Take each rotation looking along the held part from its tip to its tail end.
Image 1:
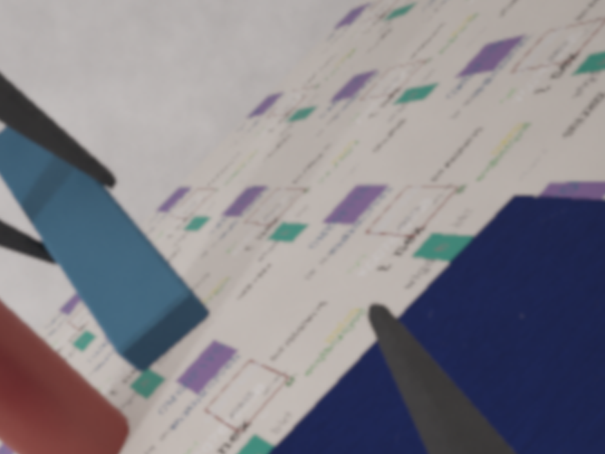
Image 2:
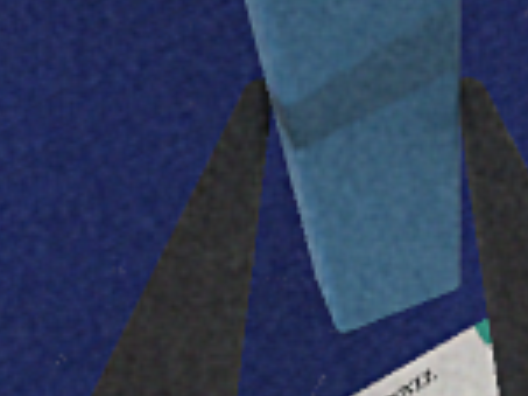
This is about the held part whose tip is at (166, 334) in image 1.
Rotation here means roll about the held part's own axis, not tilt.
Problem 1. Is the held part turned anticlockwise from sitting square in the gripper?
No
